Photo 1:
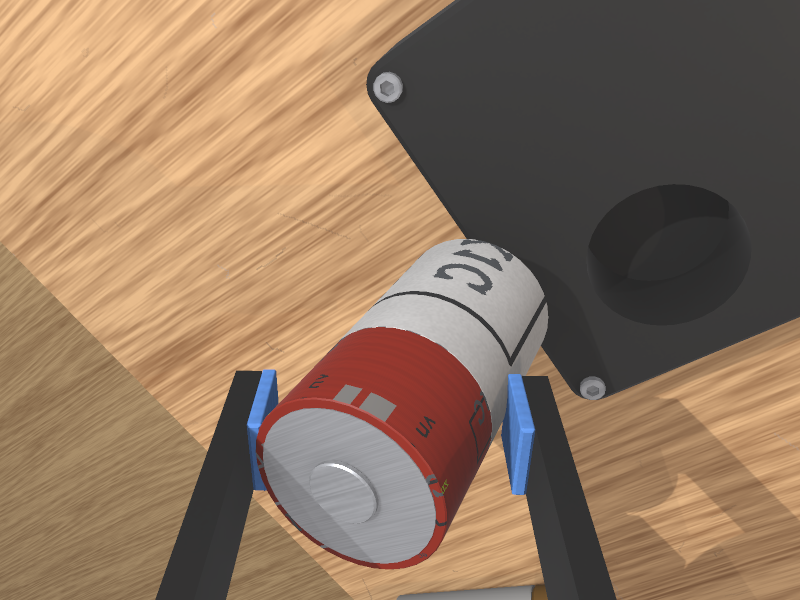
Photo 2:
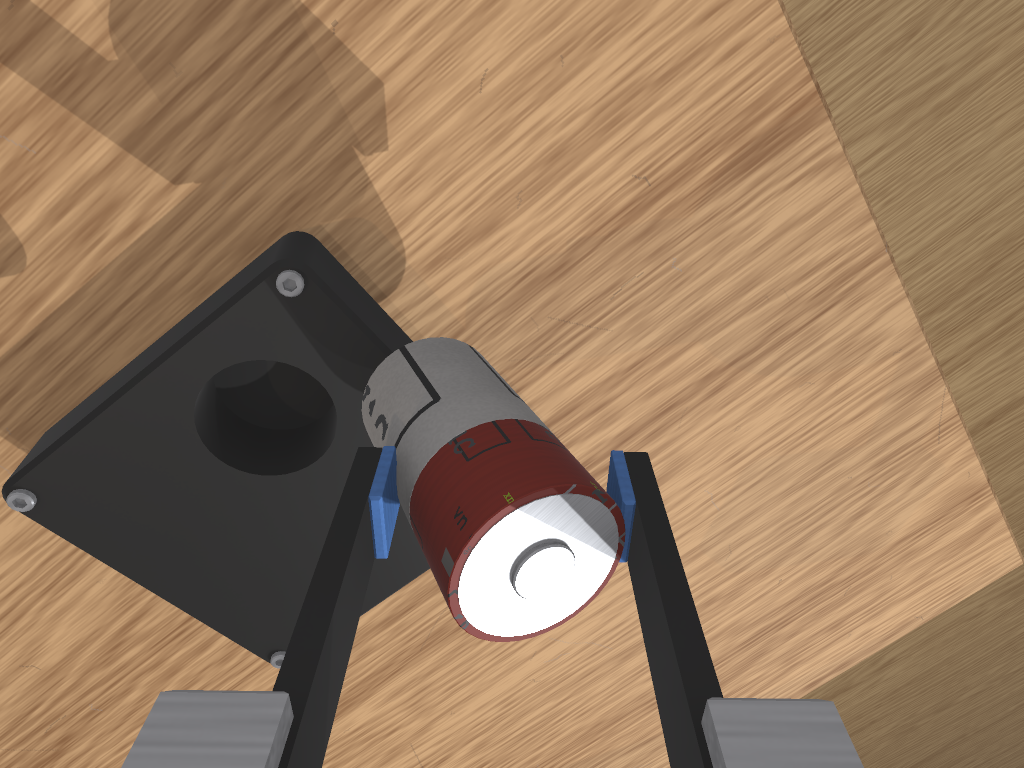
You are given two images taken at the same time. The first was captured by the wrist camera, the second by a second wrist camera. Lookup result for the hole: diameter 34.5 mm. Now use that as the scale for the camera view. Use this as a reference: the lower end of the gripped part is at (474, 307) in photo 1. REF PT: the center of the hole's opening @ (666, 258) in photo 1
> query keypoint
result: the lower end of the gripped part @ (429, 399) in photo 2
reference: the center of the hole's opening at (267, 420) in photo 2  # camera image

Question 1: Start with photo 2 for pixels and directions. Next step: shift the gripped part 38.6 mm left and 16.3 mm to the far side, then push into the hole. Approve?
No. Swing the gripped part's rear end 13.4° left and 2.6° to the far side, pivoting on its tip. Then make that move, and push it straight in.
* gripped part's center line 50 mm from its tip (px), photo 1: (376, 445)
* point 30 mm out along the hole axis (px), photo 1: (689, 328)
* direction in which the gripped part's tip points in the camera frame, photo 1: [0.41, -0.45, 0.79]
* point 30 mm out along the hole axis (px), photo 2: (248, 493)
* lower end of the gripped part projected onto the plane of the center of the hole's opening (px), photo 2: (426, 374)
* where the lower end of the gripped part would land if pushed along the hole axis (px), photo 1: (479, 280)
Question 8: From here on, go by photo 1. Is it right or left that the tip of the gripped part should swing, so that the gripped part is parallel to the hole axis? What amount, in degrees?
left, 13.5°
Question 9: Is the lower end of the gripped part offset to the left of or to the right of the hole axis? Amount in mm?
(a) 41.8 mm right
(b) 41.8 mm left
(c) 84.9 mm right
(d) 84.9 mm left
b
